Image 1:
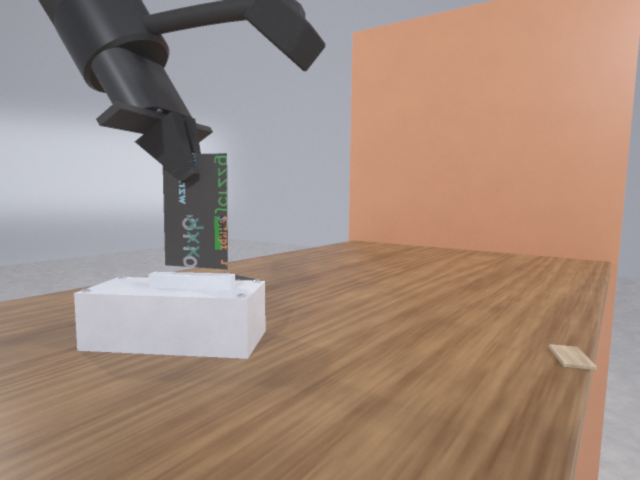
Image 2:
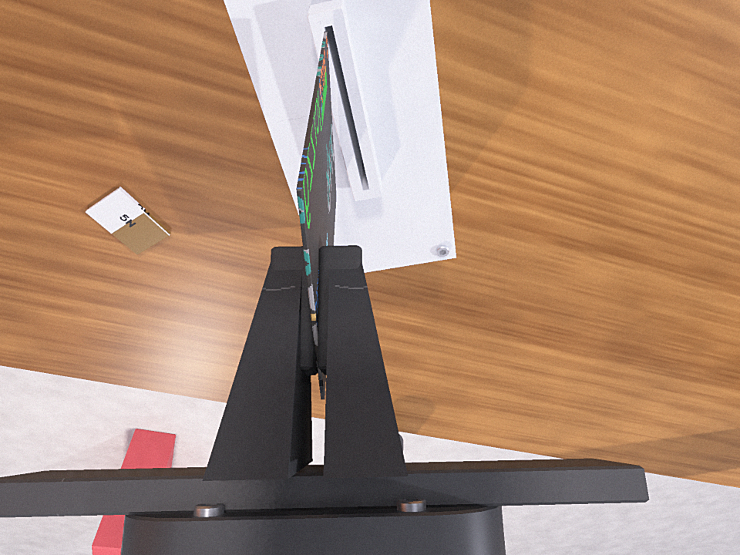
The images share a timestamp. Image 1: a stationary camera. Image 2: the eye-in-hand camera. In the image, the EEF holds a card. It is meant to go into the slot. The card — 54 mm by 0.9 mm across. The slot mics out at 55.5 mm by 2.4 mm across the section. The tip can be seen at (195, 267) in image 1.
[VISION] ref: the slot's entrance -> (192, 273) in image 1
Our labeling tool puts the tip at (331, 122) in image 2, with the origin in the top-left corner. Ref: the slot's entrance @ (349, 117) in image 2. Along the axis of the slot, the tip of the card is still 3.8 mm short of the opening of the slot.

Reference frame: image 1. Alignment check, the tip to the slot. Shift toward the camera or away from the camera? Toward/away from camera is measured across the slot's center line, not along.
Toward

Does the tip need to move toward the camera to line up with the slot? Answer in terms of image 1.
Yes

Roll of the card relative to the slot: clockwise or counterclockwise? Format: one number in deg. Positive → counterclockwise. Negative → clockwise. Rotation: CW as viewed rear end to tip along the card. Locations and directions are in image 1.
-11

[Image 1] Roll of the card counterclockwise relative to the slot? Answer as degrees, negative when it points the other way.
-11

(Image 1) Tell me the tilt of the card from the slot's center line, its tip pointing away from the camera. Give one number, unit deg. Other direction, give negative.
0

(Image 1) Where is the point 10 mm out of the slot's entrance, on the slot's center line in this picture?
(191, 260)

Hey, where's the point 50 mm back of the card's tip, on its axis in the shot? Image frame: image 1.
(194, 202)

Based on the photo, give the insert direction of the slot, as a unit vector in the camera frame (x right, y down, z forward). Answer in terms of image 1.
[-0.01, 0.99, 0.12]

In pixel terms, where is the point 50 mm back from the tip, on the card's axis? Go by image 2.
(323, 209)

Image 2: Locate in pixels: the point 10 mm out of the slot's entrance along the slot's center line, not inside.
(349, 130)

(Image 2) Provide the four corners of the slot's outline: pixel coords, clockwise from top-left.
(324, 27), (332, 25), (369, 189), (362, 190)

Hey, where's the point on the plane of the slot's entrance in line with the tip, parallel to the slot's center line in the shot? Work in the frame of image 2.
(331, 117)

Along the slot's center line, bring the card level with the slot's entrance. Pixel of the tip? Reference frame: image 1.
(196, 272)

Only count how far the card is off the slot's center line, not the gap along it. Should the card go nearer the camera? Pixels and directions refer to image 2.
Yes

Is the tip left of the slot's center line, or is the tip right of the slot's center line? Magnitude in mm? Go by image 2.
Left, 5.7 mm

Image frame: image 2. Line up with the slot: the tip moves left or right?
Right
